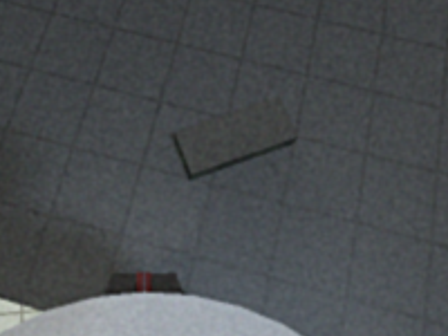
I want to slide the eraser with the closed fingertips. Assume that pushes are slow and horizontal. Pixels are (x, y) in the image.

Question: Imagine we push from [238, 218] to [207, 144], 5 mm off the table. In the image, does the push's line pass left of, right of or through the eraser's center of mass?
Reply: Left of it

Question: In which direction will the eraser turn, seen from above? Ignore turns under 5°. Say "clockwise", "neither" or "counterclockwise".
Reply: clockwise
